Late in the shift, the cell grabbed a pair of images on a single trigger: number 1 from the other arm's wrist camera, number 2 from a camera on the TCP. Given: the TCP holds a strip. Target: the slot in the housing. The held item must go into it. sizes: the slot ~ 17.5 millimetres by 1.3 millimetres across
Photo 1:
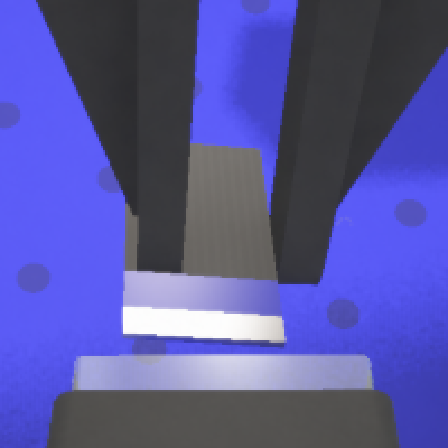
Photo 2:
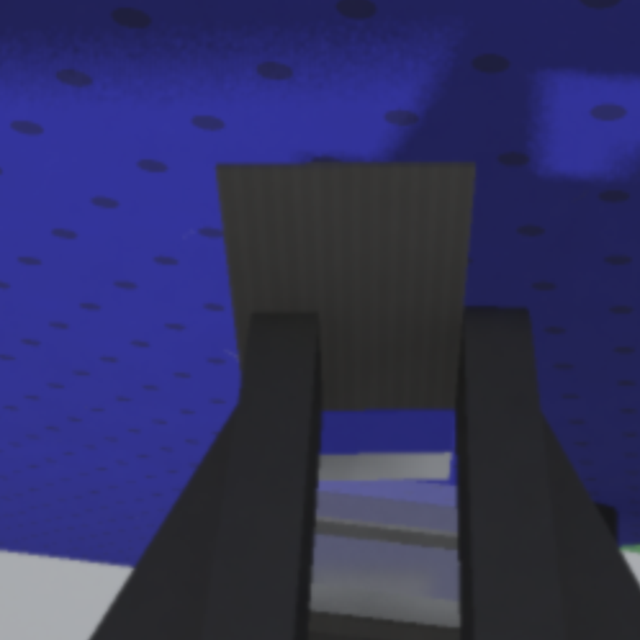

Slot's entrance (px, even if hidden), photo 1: (222, 398)
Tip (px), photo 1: (204, 340)
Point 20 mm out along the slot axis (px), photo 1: (222, 270)
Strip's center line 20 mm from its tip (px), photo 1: (198, 224)
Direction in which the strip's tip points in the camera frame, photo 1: [0.05, 0.73, -0.68]
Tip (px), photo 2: (351, 476)
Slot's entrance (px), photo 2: (368, 531)
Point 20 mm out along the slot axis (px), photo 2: (379, 402)
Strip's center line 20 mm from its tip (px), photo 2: (348, 329)
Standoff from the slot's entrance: 8.7 mm
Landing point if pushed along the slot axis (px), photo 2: (347, 527)
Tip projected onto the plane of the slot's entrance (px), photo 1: (203, 399)
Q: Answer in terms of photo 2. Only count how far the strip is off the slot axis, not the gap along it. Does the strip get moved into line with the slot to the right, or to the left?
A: right
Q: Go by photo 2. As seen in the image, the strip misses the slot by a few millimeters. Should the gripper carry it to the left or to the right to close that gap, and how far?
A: To the right, 1.9 mm
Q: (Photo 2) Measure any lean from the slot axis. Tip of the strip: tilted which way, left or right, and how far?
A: 3° to the right
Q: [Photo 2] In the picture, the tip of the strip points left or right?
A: right
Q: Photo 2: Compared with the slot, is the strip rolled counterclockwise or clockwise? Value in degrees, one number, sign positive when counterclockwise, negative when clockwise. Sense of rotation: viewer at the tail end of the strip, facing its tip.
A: 7
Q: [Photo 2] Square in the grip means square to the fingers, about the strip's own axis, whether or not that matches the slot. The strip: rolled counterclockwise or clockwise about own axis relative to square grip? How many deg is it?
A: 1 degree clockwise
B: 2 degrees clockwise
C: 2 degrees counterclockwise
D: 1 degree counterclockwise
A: C
